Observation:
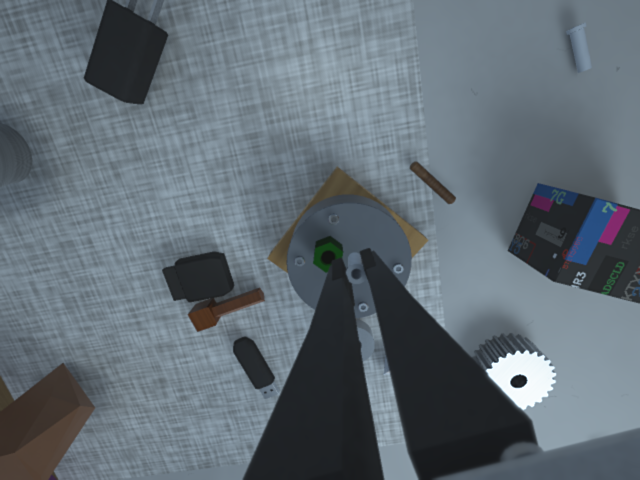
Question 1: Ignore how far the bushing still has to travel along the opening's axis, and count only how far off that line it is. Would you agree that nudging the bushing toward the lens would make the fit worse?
Yes
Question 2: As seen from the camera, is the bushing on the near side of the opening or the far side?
near
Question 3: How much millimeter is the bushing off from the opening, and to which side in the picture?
13.2 mm to the right
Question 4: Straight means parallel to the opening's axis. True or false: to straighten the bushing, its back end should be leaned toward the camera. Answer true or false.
false
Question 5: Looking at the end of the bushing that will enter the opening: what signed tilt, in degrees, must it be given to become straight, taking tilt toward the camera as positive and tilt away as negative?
6°
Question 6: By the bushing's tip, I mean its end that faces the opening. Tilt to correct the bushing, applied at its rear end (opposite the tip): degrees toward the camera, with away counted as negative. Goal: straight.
-6°
